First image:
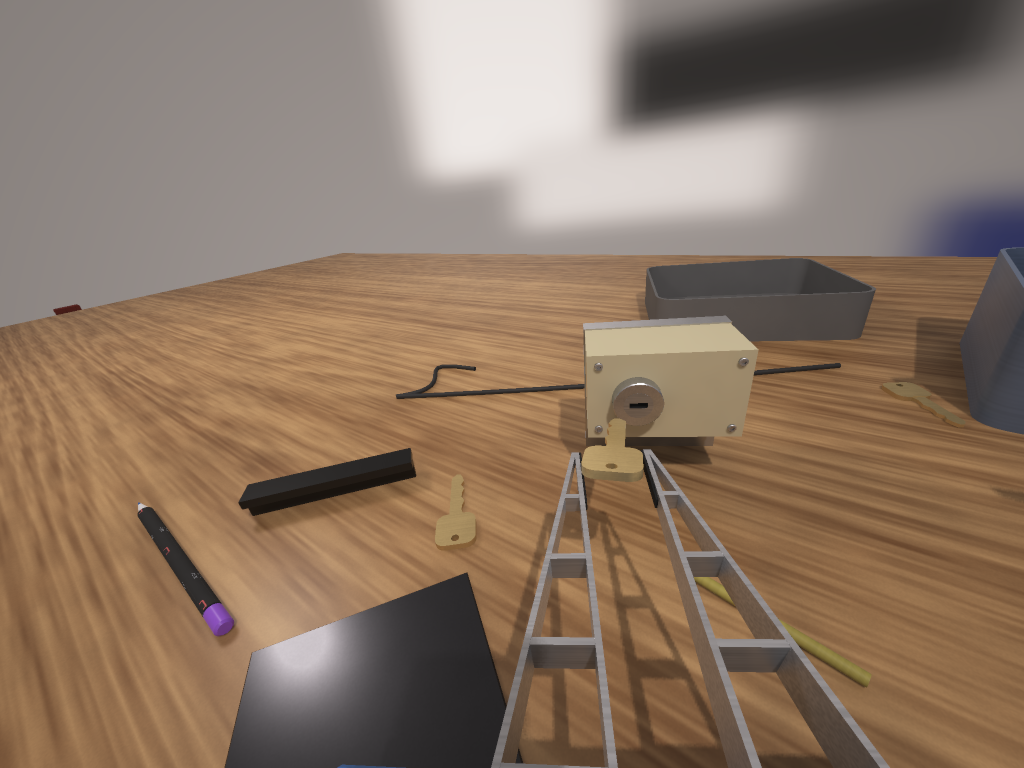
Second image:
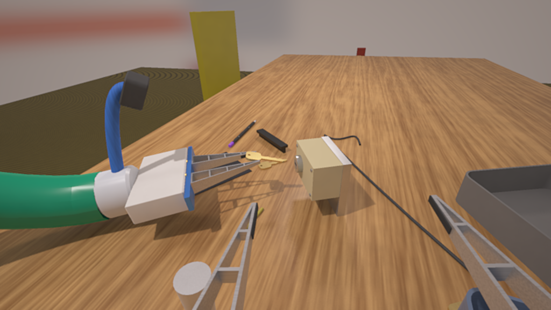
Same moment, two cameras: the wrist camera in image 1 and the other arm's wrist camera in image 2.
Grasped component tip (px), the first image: (617, 420)
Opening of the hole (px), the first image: (638, 405)
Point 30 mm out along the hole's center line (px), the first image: (649, 443)
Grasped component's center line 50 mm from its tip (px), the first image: (611, 472)
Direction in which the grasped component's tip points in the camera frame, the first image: [0.28, -0.26, 0.92]
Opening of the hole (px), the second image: (295, 164)
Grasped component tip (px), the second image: (284, 161)
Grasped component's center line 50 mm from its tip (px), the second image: (248, 155)
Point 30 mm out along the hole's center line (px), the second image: (273, 166)
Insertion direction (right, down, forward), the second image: [0.98, -0.11, 0.15]
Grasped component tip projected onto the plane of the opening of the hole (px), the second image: (293, 159)
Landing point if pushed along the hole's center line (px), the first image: (614, 405)

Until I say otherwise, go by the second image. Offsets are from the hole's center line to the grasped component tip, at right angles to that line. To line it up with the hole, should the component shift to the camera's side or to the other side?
the camera's side

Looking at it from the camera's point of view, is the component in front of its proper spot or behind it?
behind

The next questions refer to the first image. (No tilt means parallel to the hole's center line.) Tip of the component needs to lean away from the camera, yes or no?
No

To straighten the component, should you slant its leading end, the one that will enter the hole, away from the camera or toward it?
toward

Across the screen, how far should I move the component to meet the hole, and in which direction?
10.9 mm to the right

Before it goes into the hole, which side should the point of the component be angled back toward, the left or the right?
It should be angled back toward the left.

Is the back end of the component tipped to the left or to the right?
left
